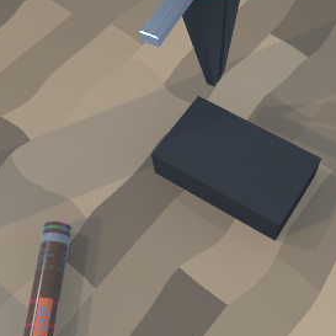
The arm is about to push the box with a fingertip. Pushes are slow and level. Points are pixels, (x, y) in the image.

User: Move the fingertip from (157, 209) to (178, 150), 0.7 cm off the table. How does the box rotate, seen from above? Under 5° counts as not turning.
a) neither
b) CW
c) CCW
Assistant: b

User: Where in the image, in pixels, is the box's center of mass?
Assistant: (235, 165)

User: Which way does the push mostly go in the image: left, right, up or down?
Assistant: up
